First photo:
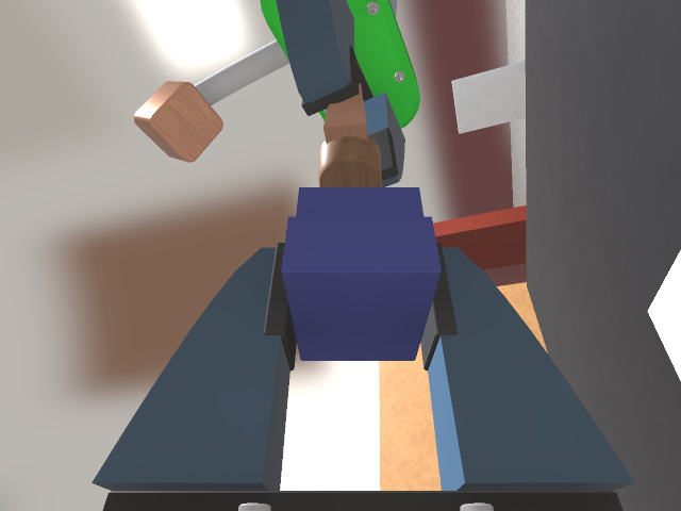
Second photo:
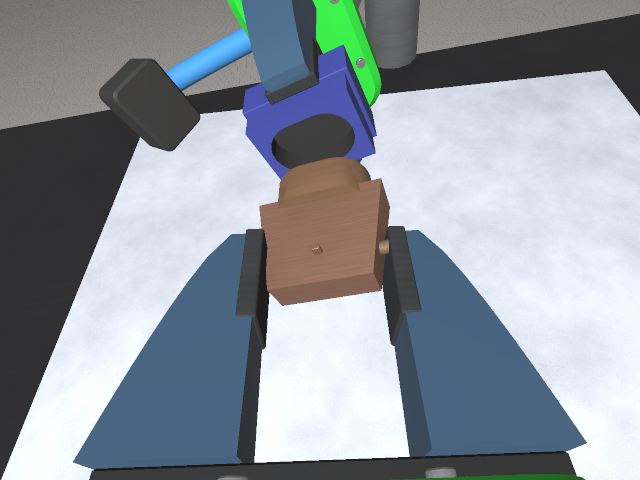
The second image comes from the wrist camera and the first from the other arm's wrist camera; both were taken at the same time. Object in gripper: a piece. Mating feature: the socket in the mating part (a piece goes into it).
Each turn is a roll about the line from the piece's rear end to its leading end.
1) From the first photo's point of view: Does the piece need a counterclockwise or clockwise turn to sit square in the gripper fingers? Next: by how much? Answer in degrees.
Counterclockwise, 19°
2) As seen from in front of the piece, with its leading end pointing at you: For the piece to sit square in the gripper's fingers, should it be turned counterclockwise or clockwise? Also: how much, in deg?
Counterclockwise, 19°
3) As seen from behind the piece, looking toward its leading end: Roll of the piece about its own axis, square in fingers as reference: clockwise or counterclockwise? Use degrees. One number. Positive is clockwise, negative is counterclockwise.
-19
